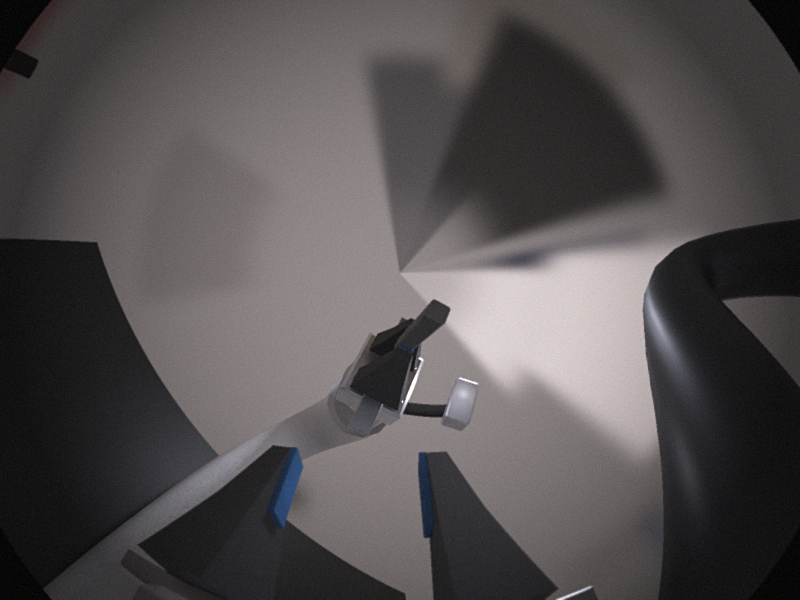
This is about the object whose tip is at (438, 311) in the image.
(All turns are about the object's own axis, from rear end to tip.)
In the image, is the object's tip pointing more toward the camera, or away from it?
toward
